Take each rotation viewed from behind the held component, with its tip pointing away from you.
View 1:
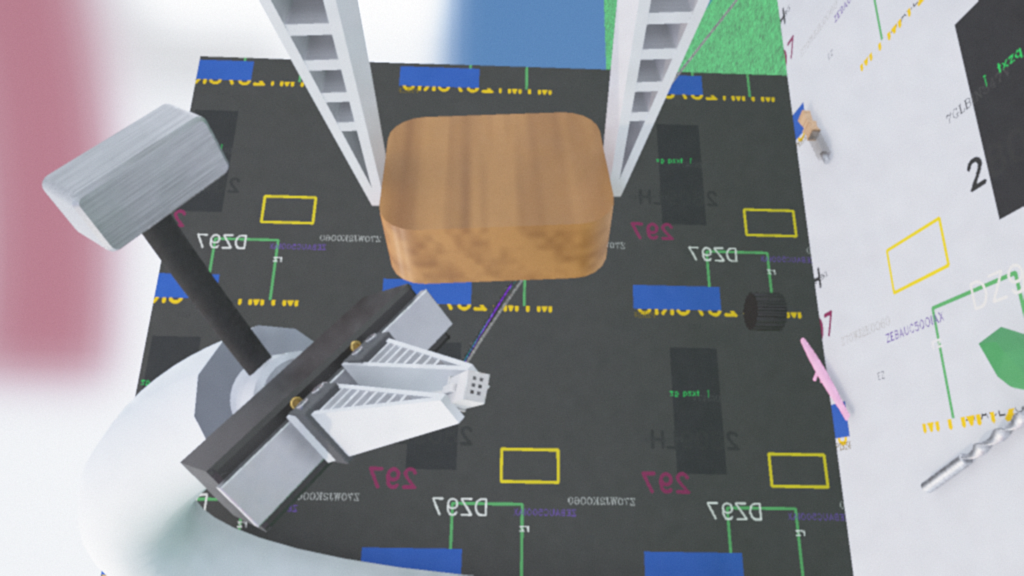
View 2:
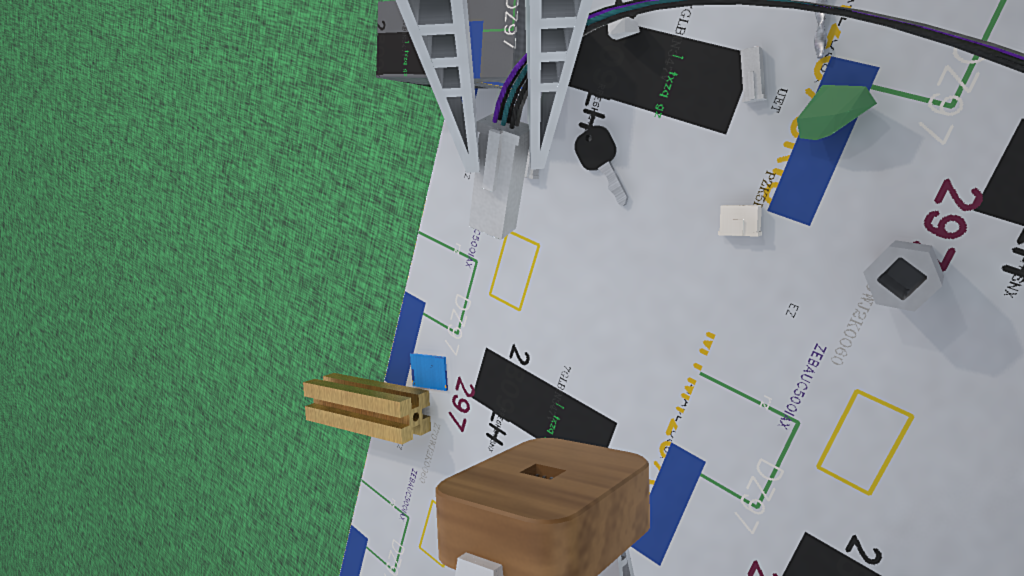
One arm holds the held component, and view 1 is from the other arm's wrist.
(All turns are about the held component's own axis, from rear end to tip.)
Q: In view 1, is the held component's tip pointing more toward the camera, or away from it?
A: Toward

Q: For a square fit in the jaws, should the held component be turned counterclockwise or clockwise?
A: Counterclockwise
